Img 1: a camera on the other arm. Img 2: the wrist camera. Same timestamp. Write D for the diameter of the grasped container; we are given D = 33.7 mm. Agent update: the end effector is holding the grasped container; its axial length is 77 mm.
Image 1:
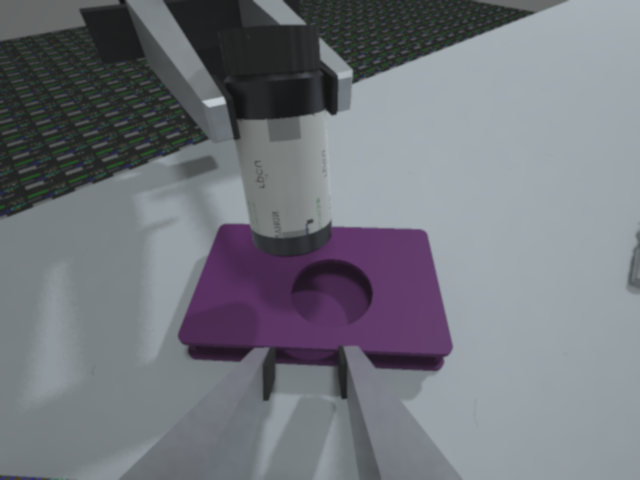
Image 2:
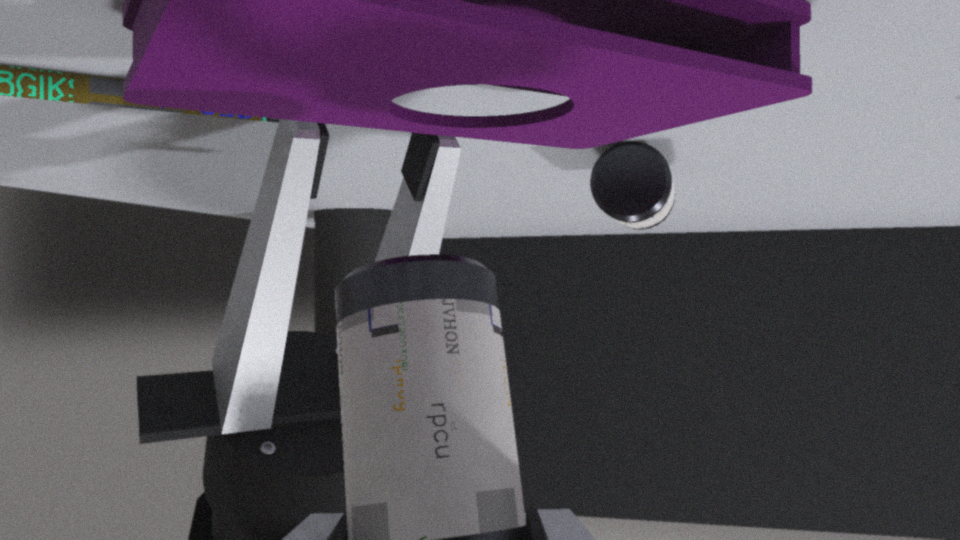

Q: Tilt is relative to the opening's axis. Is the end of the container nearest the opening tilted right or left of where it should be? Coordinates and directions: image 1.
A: right
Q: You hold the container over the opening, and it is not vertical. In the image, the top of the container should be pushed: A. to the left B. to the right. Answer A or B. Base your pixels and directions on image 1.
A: B
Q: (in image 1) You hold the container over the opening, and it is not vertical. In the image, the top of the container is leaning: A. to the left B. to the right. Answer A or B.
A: A
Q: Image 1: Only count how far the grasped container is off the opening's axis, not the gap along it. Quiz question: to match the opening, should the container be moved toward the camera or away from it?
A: Toward it
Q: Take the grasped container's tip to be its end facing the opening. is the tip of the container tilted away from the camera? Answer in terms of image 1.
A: no
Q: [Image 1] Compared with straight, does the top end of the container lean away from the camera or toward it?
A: away
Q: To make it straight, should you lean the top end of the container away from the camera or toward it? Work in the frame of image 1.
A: toward
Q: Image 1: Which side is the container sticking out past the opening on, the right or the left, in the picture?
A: left
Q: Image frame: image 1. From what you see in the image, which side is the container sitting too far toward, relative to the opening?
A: The left
